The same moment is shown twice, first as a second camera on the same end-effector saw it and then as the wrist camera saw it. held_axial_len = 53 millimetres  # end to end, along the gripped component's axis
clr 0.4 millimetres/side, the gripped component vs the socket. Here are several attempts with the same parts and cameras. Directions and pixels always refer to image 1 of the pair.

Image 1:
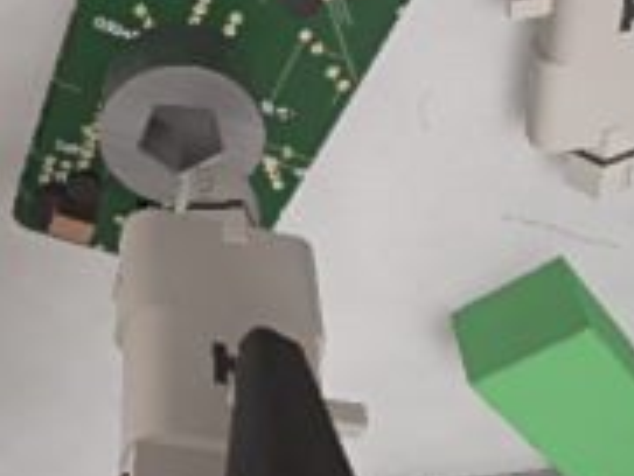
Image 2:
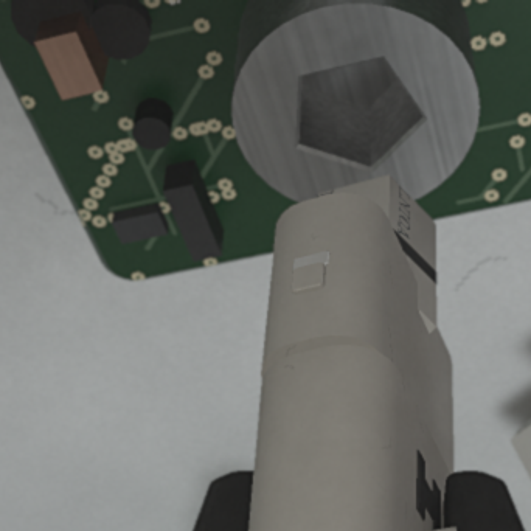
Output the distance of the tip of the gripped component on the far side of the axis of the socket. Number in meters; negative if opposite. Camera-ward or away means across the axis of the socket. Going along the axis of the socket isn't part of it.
0.002
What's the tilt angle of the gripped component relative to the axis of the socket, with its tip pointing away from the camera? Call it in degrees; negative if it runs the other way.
-4
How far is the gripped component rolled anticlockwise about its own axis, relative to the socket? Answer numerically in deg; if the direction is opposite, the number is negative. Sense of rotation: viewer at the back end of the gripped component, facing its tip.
6
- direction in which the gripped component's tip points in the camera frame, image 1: [-0.01, -0.78, 0.63]
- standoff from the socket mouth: 0.010 m

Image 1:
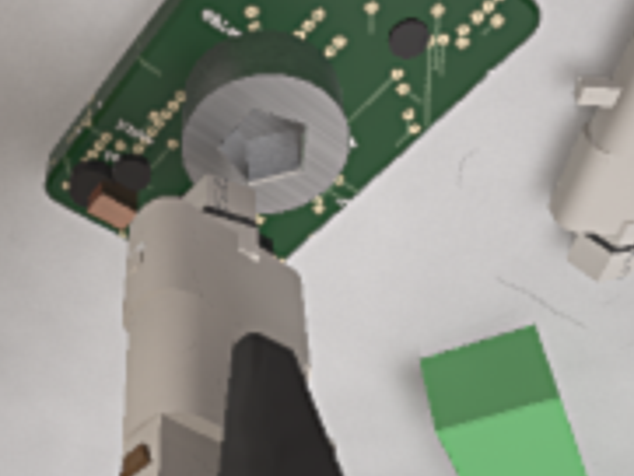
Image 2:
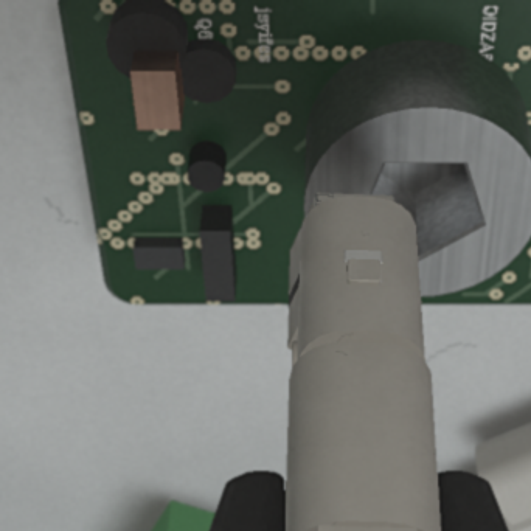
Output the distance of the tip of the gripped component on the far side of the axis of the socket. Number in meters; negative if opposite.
0.003
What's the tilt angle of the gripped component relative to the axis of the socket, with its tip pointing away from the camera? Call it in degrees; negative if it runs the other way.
0
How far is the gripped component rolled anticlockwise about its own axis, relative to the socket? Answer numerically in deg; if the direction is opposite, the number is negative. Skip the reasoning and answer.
-2
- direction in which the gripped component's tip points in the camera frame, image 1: [0.00, -0.73, 0.68]
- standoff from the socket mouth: 0.008 m

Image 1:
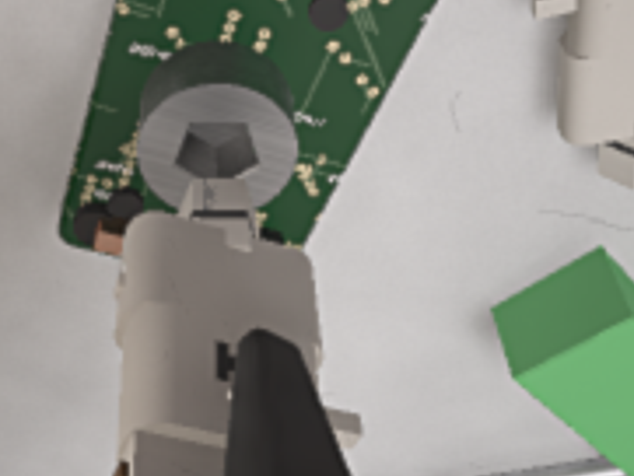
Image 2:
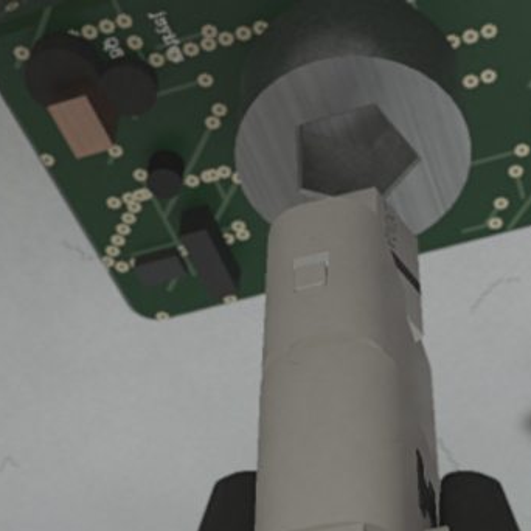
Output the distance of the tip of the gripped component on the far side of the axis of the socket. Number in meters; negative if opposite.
0.000
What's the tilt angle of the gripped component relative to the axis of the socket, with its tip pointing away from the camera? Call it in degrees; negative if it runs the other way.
0
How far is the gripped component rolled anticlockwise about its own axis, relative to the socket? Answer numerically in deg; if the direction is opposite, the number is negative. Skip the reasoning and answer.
-2
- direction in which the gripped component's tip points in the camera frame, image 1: [0.00, -0.73, 0.68]
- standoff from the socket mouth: 0.011 m

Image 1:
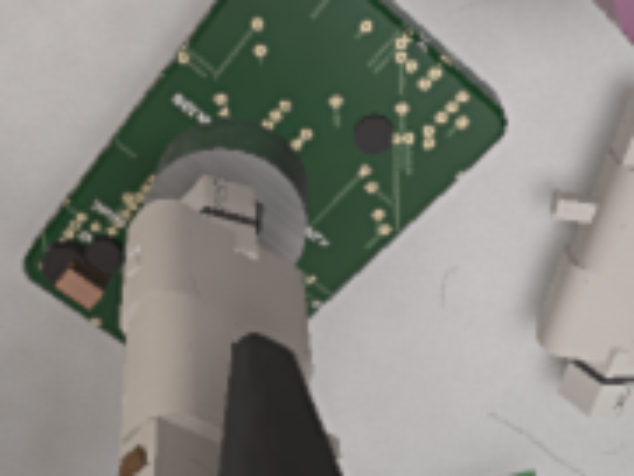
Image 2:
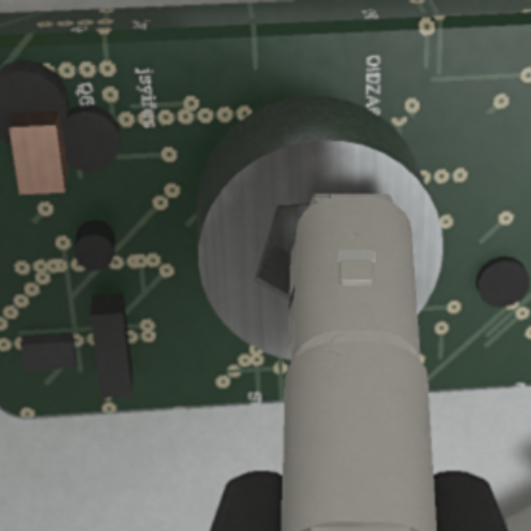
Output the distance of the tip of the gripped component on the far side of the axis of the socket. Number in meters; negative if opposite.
-0.004
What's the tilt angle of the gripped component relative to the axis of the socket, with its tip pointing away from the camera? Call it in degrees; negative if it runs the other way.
-11
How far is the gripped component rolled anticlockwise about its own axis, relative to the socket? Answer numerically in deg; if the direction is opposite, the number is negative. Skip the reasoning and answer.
0
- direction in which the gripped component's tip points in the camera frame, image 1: [0.00, -0.73, 0.68]
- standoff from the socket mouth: 0.001 m

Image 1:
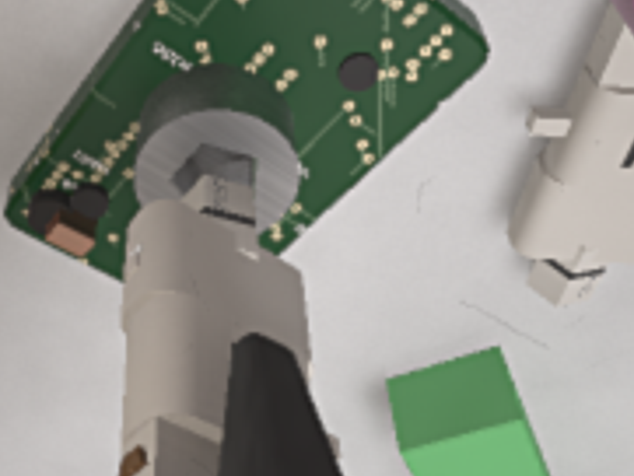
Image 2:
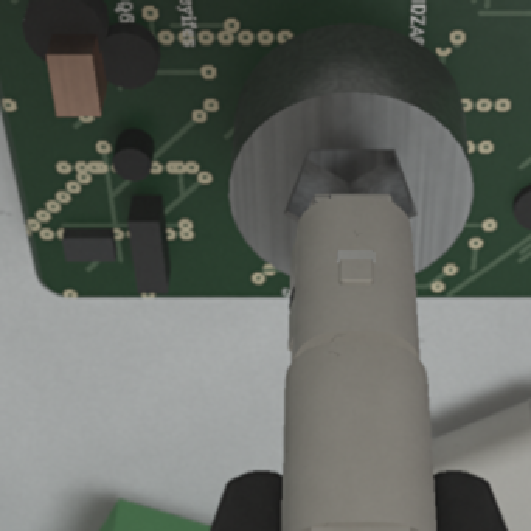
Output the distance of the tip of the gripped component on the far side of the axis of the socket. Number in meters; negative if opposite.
0.000
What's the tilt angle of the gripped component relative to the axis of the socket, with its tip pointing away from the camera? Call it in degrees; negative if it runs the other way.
0
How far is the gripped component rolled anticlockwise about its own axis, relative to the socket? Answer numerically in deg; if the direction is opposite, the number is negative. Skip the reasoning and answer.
0
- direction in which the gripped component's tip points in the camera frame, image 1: [0.00, -0.73, 0.68]
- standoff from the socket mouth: 0.005 m

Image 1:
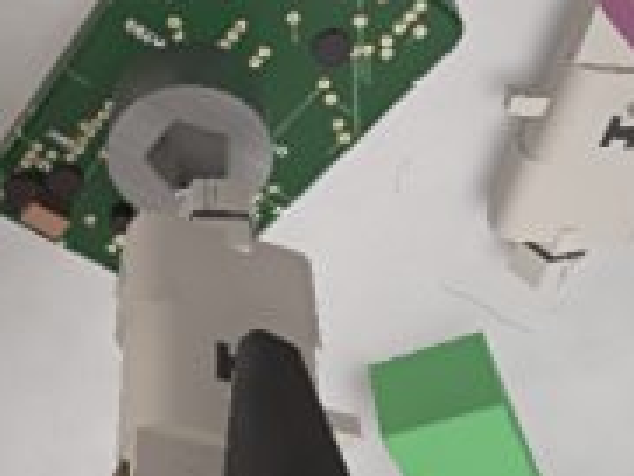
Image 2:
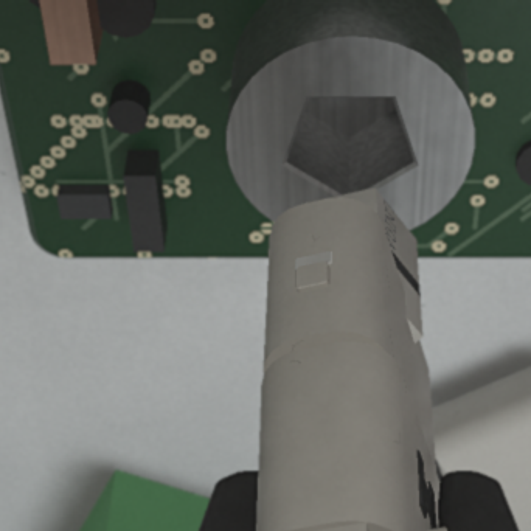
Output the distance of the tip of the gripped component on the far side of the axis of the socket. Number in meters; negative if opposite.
0.003
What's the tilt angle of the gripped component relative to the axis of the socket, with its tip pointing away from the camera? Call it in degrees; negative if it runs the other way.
0
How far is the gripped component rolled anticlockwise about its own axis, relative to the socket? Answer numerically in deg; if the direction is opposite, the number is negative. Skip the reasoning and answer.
16
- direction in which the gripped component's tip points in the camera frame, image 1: [0.00, -0.73, 0.68]
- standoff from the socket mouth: 0.007 m
